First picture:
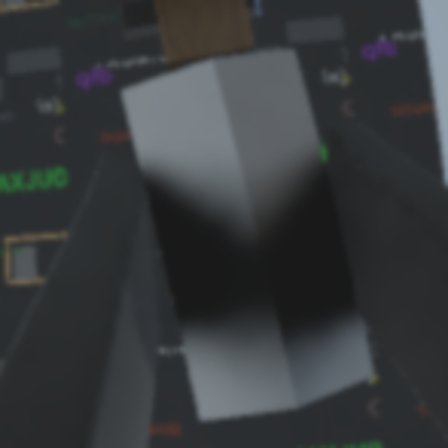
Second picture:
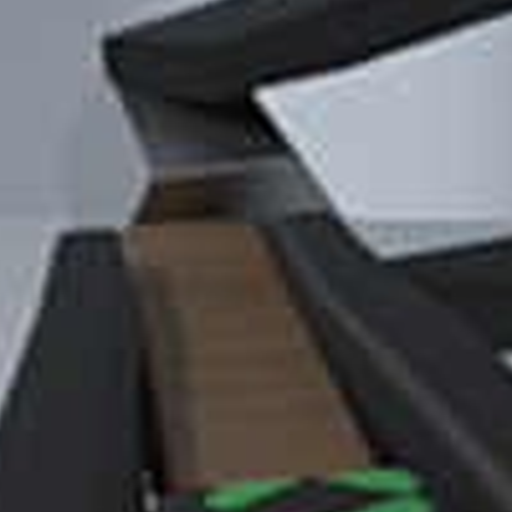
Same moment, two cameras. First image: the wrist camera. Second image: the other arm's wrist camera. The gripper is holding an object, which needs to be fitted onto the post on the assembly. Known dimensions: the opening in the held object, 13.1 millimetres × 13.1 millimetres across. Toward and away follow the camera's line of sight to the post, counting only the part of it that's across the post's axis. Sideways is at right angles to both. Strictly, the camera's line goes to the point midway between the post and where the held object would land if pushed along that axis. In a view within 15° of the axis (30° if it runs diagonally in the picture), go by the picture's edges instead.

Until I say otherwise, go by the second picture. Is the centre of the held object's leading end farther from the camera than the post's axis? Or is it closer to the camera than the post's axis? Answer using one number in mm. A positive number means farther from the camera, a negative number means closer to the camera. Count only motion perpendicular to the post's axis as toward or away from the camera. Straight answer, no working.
+2.8
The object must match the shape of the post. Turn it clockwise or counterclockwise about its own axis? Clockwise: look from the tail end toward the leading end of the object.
counterclockwise
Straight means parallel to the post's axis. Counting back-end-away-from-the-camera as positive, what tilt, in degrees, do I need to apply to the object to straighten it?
4 degrees
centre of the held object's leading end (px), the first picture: (205, 78)
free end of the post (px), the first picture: (210, 65)
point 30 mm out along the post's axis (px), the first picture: (247, 266)
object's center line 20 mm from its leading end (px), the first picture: (240, 215)
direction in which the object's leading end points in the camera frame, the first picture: [-0.23, -0.97, 0.08]
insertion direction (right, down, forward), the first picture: [-0.16, -0.98, 0.11]
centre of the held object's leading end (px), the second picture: (237, 287)
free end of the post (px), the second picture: (188, 288)
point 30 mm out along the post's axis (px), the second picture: (157, 196)
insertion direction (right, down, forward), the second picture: [-0.03, 0.35, -0.94]
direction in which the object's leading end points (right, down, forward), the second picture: [0.02, 0.41, -0.91]
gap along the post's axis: 3.0 mm
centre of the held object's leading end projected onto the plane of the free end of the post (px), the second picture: (241, 298)
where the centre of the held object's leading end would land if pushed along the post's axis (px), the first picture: (201, 58)
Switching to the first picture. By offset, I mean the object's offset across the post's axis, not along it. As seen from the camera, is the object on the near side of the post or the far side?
near
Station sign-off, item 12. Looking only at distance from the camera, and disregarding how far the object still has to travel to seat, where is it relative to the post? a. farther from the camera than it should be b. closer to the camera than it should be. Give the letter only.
b
